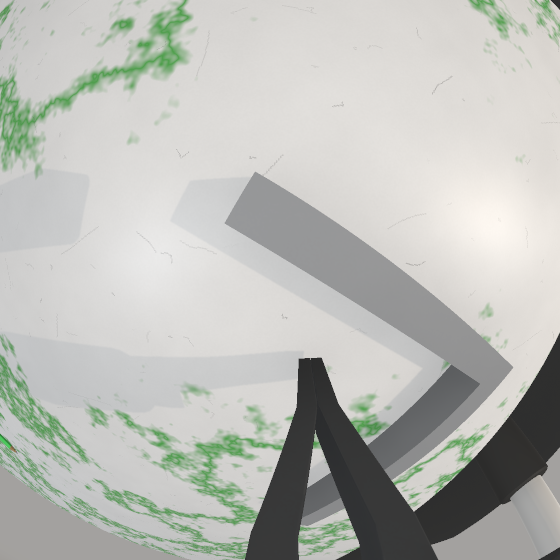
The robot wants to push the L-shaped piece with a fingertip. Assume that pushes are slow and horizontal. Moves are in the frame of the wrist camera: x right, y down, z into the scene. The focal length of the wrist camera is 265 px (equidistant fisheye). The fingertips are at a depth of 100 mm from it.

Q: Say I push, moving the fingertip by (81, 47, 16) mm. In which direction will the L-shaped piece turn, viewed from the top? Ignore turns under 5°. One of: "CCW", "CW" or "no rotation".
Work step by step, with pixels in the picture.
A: The push goes from (309, 372) to (441, 426).
In the picture, it goes mostly right.
The center of mass is at (390, 414). Projected to the push's height, it's at (387, 407).
The push's line passes through the center of mass.
Pushing right, through the center of mass, slides it with almost no turn.
Answer: no rotation
